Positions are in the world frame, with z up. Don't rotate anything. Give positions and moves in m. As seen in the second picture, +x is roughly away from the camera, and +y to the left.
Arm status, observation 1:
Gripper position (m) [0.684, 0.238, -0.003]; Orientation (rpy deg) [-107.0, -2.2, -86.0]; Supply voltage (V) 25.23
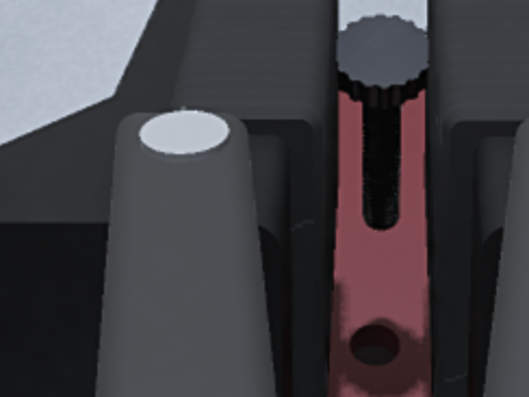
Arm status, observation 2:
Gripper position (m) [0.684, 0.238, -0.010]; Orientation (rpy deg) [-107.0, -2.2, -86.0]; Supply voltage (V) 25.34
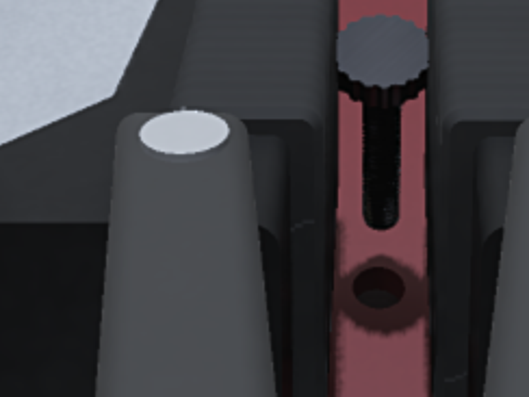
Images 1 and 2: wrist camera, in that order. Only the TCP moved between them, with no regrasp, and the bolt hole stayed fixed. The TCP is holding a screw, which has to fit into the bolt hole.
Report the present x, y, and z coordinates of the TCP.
[0.684, 0.238, -0.010]
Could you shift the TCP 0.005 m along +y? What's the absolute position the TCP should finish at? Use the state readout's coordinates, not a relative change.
[0.684, 0.243, -0.010]
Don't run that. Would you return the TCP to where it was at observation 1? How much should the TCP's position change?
[0.000, 0.000, 0.007]
